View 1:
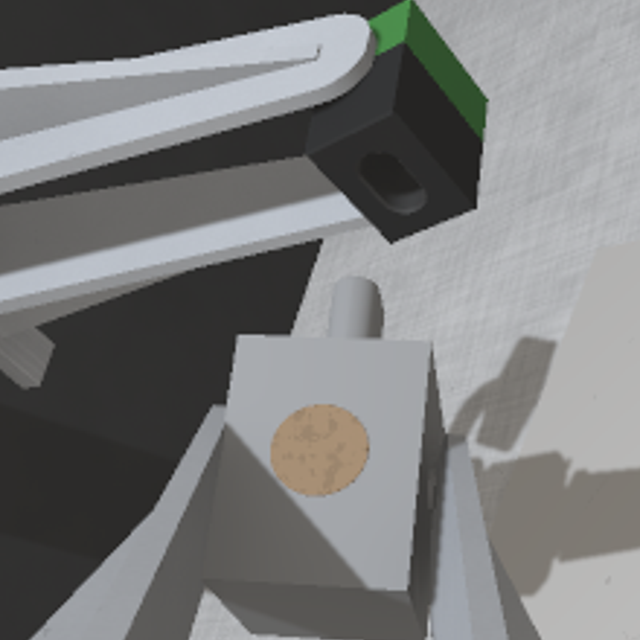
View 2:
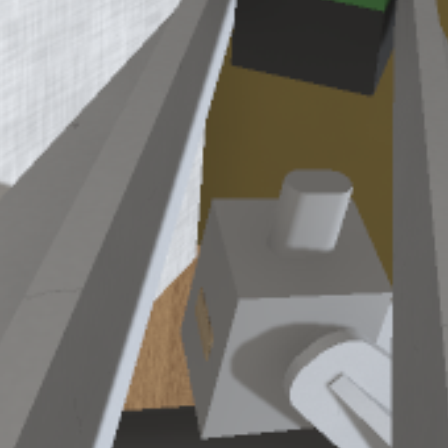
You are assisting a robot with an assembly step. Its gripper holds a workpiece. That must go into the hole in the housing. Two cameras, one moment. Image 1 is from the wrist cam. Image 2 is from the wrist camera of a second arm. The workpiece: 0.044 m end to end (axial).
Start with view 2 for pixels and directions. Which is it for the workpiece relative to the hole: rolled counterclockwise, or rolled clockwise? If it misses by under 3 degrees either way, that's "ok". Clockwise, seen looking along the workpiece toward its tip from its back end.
Clockwise
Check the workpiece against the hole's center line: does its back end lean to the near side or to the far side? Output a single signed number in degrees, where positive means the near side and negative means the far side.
3
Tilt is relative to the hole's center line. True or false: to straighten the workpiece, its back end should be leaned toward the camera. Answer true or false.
false
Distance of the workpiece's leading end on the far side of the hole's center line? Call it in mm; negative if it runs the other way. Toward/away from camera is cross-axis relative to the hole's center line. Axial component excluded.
-0.5
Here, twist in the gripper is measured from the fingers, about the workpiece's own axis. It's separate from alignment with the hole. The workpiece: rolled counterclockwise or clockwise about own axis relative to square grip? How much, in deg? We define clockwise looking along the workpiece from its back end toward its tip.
Counterclockwise, 11 degrees
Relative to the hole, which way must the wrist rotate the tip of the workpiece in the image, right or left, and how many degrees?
Left, 8 degrees
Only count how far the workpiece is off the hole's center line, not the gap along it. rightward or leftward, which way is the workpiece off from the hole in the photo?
rightward
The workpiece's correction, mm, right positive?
-2.6 mm
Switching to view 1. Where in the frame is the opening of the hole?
[391, 183]
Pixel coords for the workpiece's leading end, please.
[359, 298]
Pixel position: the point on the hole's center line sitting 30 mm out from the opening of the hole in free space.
[365, 346]
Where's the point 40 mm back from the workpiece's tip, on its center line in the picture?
[325, 580]
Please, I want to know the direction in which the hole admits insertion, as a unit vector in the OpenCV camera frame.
[0.11, -0.88, 0.47]
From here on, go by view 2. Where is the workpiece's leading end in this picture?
[319, 181]
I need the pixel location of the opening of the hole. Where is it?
[316, 55]
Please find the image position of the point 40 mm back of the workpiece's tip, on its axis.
[267, 358]
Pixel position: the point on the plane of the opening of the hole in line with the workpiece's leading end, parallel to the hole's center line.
[333, 58]
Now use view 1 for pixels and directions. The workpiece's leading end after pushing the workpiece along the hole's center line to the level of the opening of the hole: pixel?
[380, 171]
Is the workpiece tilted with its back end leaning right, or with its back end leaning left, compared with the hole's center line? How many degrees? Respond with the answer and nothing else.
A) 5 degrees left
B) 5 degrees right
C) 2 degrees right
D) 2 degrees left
C
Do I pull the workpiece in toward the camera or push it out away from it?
Push it out away from the camera, 1.9 mm.
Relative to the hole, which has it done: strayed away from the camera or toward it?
toward
